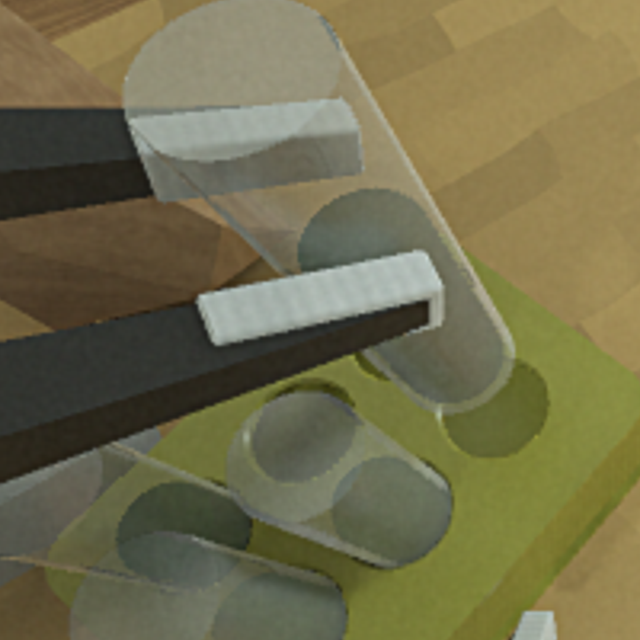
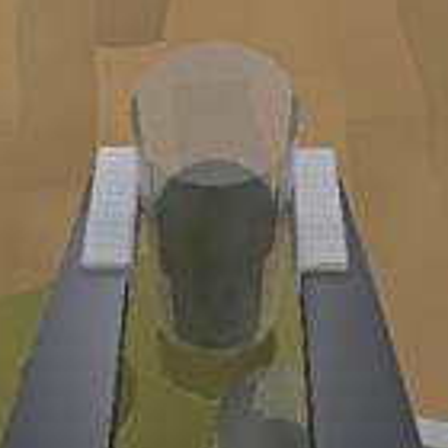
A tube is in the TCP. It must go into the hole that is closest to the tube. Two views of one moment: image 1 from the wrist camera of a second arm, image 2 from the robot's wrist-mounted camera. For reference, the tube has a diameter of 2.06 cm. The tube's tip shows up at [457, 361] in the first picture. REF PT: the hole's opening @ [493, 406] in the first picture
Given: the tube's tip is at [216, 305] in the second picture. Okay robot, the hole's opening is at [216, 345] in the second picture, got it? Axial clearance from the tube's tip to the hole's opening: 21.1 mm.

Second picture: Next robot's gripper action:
It's lined up and straight, so slide it straight in.
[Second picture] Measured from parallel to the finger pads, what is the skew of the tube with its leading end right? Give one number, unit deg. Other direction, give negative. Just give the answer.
0
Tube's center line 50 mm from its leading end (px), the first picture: [310, 173]
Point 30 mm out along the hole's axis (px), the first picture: [440, 340]
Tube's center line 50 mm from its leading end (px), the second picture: [215, 167]
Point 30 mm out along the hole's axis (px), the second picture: [217, 286]
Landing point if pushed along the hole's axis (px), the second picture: [215, 345]
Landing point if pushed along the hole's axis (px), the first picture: [493, 405]
